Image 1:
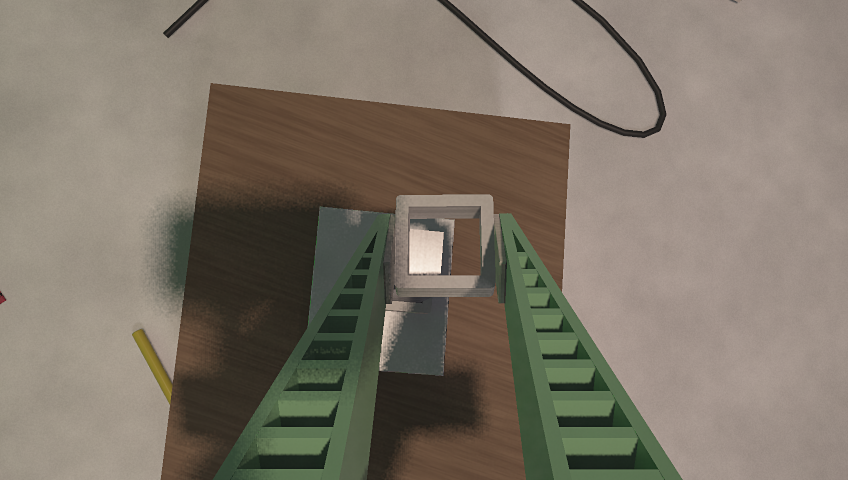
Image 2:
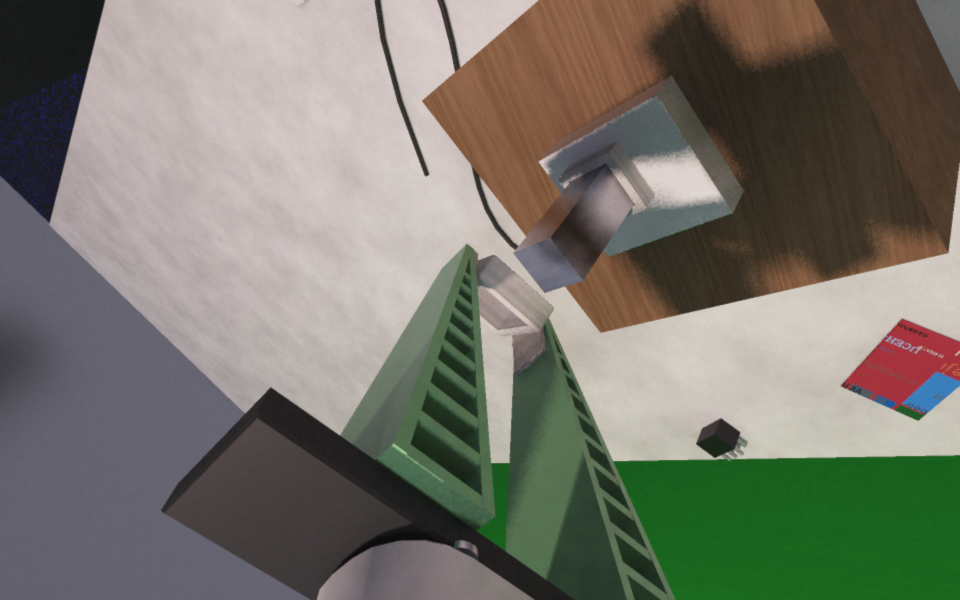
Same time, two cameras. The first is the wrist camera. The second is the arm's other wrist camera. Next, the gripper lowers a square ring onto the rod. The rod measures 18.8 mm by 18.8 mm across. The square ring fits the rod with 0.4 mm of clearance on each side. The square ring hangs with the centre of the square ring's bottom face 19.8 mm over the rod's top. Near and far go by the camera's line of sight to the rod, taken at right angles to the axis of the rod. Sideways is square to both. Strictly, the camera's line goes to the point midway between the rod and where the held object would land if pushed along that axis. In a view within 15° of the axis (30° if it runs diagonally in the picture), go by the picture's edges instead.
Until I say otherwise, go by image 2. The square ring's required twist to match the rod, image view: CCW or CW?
CW
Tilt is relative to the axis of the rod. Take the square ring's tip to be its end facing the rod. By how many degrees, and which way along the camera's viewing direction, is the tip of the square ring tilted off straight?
14° toward the camera
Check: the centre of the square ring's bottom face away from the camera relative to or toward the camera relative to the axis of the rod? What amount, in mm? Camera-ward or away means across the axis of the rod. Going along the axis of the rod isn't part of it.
Toward, 2.2 mm
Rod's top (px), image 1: (410, 259)
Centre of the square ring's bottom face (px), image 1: (444, 251)
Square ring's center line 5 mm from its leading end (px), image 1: (444, 245)
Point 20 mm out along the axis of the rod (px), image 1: (418, 251)
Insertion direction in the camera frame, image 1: [-0.12, 0.14, 0.98]
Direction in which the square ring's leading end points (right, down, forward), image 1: [0.03, 0.34, 0.94]
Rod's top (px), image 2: (547, 266)
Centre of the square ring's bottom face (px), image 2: (504, 287)
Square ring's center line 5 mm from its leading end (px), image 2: (496, 299)
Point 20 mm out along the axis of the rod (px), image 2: (519, 304)
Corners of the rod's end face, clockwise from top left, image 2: (513, 253), (550, 237), (583, 280), (544, 293)
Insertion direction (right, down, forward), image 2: [0.51, -0.64, 0.58]
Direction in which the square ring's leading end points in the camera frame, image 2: [0.51, -0.78, 0.37]
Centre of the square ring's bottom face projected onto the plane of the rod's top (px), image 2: (532, 250)
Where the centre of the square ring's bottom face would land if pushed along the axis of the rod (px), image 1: (435, 259)
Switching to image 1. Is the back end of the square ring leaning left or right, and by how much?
Left, 8°
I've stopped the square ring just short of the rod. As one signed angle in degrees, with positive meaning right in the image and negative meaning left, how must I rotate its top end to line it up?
8°
